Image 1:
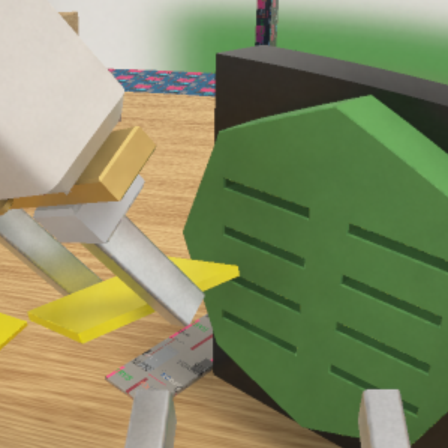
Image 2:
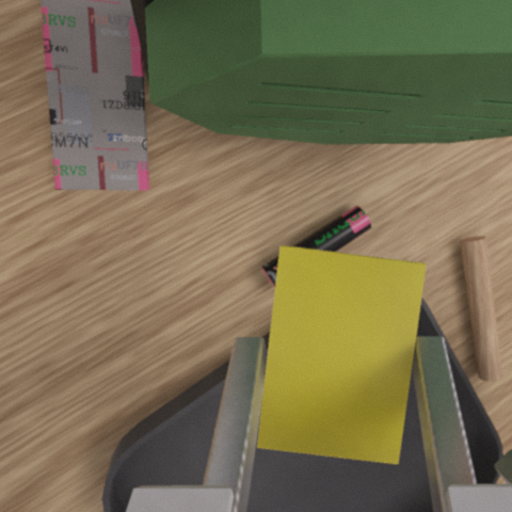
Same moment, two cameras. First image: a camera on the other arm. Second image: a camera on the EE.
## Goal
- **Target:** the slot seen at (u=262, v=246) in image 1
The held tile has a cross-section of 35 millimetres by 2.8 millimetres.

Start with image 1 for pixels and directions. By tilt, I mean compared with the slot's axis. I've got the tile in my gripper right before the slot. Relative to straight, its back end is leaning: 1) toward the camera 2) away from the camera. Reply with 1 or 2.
2
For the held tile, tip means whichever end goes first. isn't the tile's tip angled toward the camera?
yes
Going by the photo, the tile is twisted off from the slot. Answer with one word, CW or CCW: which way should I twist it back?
CW
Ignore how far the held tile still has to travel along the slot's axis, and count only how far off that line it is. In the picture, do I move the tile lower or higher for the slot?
Move it lower in the picture.
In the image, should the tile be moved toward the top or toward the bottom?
Bottom
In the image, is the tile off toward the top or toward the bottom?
Top
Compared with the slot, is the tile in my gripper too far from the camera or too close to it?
It's too close to the camera.
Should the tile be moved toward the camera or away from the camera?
away from the camera
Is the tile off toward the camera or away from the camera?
toward the camera
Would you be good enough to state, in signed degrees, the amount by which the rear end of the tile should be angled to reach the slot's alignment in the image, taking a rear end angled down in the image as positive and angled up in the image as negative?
+6°
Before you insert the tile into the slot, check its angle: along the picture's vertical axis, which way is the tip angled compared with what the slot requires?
Down
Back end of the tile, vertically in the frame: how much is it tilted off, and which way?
6°, up
